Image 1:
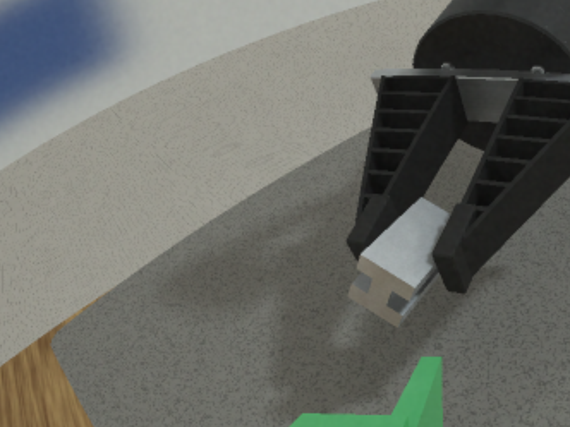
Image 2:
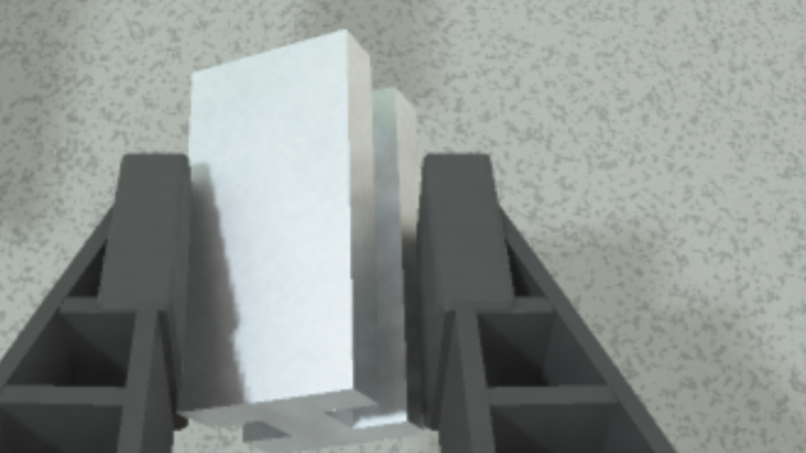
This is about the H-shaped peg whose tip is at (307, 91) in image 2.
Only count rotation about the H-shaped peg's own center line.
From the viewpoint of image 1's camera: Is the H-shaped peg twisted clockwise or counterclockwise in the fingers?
clockwise
